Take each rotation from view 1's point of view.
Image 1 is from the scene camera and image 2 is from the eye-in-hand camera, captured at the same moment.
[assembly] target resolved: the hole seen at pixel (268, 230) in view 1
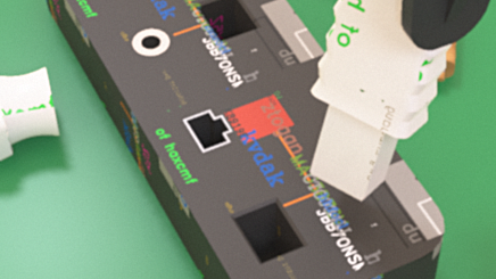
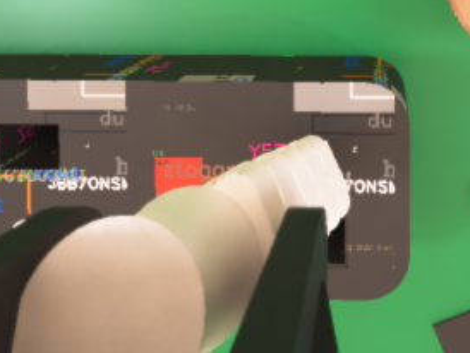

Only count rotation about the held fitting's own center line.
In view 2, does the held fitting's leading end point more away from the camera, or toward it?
Away
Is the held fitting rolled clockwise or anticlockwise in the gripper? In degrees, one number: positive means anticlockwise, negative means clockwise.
29
